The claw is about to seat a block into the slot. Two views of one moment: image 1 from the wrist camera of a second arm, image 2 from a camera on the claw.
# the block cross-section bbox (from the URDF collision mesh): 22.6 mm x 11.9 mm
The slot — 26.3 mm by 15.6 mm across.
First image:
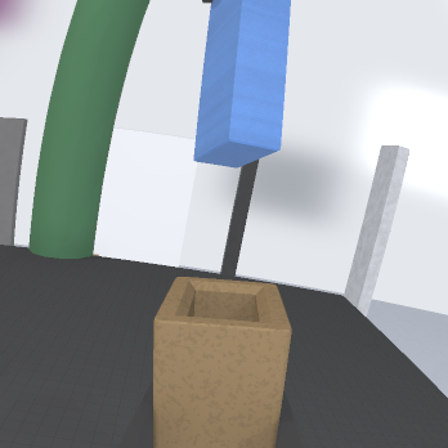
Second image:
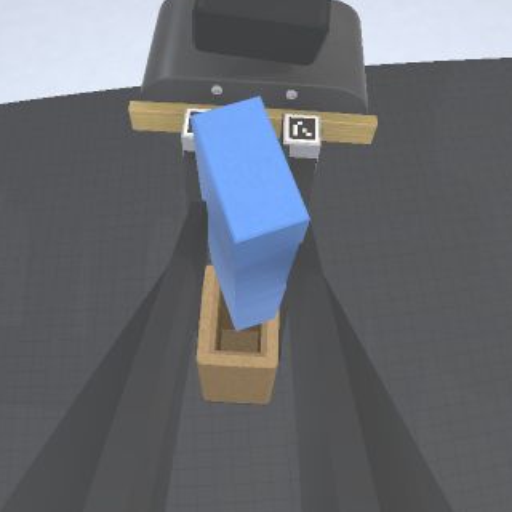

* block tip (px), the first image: [233, 156]
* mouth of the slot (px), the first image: [225, 298]
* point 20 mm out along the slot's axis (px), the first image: [232, 212]
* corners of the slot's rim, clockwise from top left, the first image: [196, 282], [256, 287], [261, 319], [185, 313]
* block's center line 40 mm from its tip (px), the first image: [247, 10]
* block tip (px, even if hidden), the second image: [242, 289]
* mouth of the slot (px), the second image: [239, 314]
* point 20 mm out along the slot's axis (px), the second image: [240, 289]
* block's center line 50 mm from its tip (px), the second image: [244, 236]
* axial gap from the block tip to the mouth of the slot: 33 mm
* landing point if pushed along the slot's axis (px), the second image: [241, 330]
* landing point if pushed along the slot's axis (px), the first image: [222, 291]
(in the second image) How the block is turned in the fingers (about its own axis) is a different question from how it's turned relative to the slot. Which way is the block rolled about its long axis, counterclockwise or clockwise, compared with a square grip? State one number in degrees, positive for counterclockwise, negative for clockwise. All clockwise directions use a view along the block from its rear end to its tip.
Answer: 22
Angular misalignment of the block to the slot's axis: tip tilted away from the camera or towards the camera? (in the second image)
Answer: away
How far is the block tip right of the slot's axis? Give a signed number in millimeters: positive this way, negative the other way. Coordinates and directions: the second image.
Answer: 1
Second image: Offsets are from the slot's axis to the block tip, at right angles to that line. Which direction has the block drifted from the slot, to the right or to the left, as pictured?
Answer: It has drifted to the right.
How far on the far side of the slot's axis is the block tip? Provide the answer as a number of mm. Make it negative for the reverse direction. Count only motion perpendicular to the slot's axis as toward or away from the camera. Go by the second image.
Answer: -6
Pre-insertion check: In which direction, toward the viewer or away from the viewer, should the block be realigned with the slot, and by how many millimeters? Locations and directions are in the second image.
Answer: Away from the viewer, 6 mm
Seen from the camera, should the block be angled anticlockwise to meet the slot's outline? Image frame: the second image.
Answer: No
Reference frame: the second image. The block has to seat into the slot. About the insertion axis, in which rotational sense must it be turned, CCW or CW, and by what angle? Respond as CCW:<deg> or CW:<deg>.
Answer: CW:22
